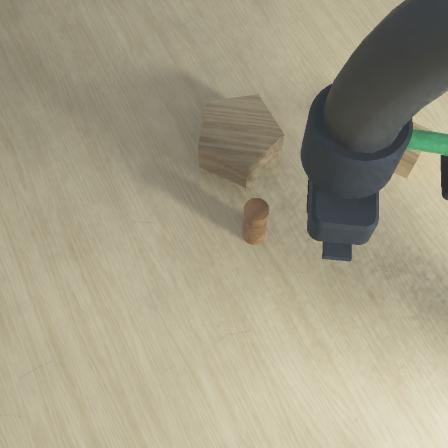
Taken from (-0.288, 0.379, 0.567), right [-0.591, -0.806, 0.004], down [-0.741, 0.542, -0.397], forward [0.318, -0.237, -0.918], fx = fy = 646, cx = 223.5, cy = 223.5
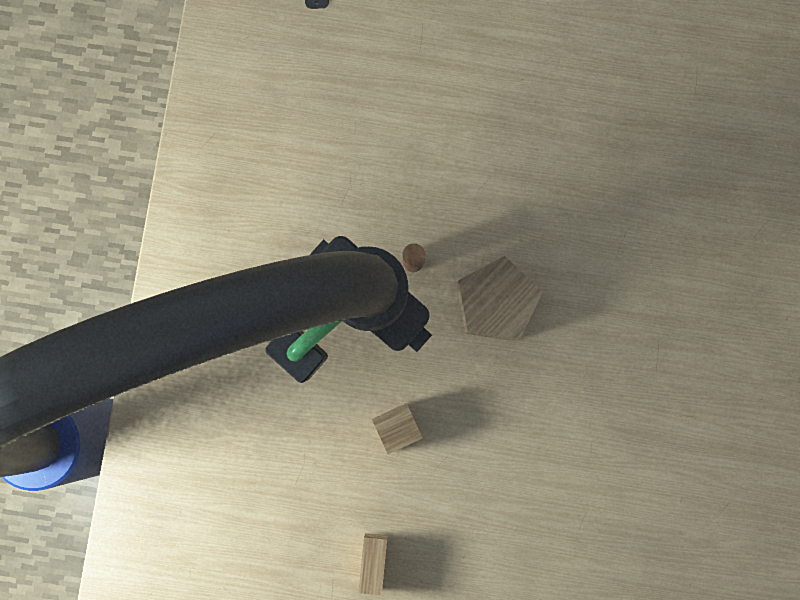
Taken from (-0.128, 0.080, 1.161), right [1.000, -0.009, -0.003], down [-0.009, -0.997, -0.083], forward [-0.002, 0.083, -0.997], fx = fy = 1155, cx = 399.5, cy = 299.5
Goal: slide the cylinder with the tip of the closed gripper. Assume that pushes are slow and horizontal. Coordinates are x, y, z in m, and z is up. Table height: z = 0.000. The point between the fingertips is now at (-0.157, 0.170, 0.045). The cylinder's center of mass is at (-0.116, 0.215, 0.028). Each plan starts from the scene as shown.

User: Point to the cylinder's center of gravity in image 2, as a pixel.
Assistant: (413, 258)

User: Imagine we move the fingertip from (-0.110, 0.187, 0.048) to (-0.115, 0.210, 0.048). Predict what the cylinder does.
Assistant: It starts to tip over.

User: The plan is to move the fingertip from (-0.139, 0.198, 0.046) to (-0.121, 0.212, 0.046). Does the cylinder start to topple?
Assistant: Yes.
